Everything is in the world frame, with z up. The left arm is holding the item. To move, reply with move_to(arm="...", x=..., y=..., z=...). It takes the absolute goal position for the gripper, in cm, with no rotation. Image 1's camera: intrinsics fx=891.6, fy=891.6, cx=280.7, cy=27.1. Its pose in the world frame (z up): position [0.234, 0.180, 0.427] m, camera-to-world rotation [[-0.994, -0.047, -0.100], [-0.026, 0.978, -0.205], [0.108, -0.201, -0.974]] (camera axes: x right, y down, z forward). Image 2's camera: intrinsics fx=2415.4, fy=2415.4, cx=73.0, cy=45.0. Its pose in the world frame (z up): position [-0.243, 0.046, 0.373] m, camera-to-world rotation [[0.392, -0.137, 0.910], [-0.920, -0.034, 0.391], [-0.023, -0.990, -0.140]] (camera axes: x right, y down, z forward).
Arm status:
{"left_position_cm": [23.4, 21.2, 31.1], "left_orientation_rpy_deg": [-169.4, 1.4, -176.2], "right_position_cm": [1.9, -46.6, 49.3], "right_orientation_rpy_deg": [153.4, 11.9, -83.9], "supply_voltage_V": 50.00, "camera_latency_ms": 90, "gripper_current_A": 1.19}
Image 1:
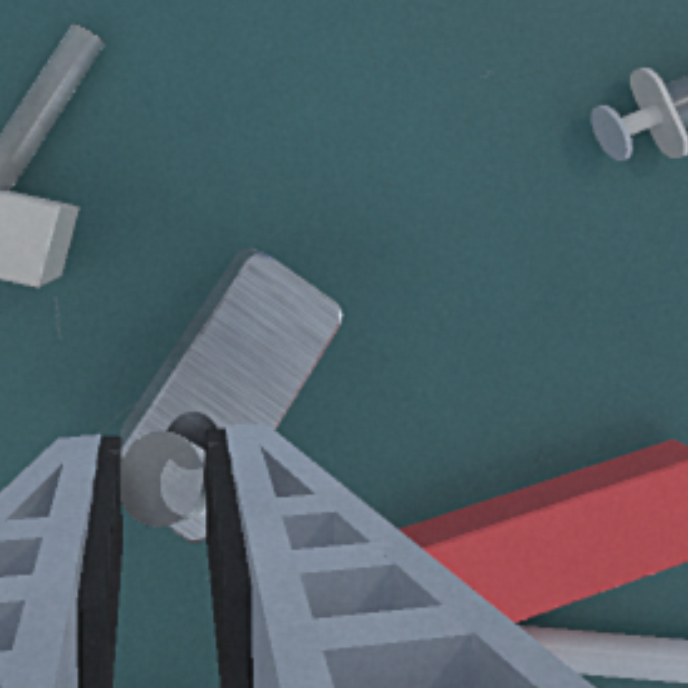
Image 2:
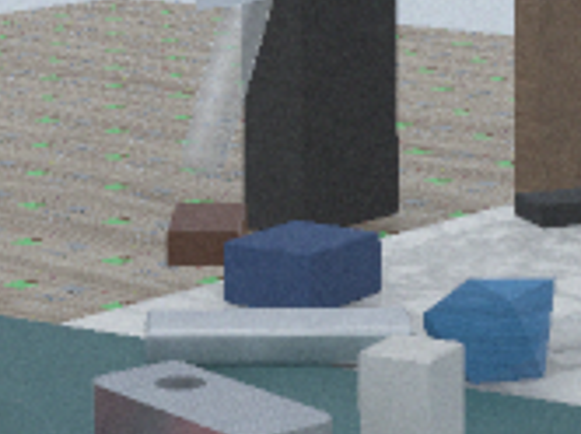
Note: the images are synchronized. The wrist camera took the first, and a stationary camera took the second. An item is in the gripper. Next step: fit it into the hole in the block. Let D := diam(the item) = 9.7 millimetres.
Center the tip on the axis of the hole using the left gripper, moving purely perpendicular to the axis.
move_to(arm="left", x=23.3, y=21.6, z=31.1)
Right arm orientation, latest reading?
[153.4, 11.9, -83.9]
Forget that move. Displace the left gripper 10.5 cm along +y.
move_to(arm="left", x=23.4, y=31.7, z=31.1)
